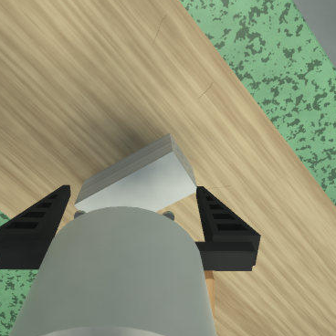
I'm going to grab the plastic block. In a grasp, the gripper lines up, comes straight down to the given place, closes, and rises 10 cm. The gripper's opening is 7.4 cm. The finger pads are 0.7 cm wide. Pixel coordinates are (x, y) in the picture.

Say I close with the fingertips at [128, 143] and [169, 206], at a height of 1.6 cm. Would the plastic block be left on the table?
No
